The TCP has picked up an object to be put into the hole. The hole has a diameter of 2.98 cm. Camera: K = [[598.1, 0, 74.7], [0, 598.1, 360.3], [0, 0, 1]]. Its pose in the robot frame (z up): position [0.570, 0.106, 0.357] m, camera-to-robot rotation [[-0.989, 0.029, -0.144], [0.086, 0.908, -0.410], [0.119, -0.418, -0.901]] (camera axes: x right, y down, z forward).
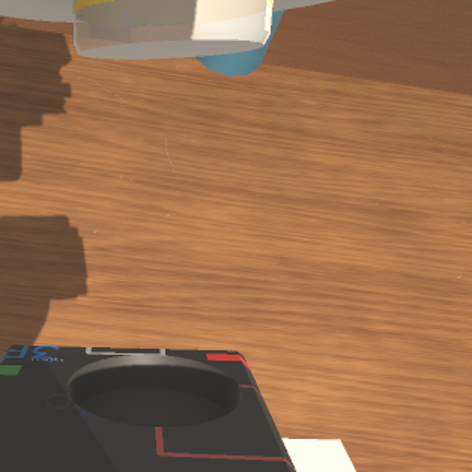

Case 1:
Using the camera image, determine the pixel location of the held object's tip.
[169, 50]

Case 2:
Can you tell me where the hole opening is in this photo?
[153, 386]

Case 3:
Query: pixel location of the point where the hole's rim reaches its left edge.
[67, 381]

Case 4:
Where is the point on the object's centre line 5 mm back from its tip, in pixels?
[170, 8]

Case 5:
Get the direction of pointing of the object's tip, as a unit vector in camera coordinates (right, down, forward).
[0.03, 0.93, 0.38]

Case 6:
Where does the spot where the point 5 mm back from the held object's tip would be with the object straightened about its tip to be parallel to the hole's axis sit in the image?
[171, 8]

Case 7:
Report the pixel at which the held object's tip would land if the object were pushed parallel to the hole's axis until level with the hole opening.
[153, 391]

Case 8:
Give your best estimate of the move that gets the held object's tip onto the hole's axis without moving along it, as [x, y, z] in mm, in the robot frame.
[-0.5, -1.7, -1.6]

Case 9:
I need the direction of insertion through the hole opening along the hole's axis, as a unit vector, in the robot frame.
[-0.04, 0.69, -0.72]

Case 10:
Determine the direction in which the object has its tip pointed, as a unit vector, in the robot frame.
[-0.06, 0.69, -0.72]

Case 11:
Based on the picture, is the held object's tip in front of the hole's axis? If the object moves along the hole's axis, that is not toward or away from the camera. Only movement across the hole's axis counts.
Yes

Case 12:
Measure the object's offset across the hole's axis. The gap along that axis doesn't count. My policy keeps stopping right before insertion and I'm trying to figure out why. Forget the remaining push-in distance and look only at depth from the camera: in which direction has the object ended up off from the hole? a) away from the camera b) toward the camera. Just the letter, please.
b

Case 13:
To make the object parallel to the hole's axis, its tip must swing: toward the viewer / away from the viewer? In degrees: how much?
Toward, 0.4°
